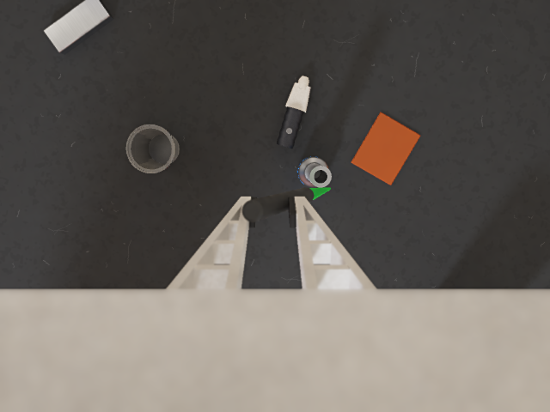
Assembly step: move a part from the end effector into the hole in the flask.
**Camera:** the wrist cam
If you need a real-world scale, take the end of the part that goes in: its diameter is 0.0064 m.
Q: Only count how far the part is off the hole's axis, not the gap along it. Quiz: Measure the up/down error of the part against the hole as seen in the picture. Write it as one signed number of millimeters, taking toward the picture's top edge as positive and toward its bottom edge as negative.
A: -4.7 mm
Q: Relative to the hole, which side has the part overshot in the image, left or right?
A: Right
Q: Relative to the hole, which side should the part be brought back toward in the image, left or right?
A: Left
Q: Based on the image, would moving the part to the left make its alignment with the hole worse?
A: No
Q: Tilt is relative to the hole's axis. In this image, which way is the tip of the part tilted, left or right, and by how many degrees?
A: Right, 18 degrees
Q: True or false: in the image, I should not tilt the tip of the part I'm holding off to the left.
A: False
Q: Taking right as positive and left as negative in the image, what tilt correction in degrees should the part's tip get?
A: -18°
